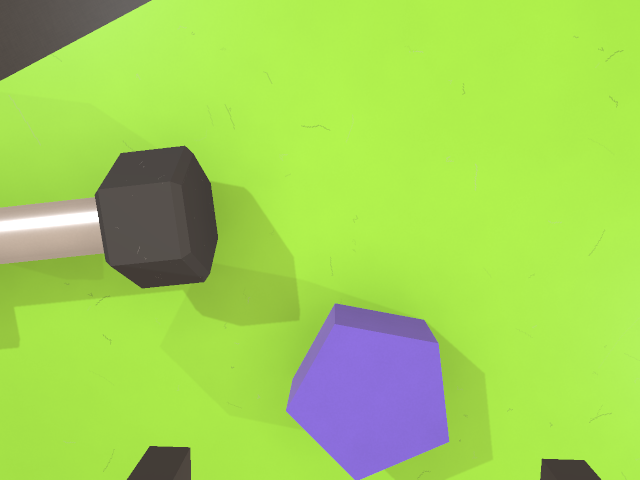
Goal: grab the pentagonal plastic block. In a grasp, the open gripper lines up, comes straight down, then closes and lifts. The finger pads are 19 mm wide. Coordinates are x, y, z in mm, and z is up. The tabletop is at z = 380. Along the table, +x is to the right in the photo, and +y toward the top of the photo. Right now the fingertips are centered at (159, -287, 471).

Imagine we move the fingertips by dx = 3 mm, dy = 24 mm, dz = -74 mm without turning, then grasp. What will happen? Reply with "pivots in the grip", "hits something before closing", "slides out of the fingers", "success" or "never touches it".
success

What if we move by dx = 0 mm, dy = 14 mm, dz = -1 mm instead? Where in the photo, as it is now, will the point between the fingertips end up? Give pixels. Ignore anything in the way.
(363, 434)
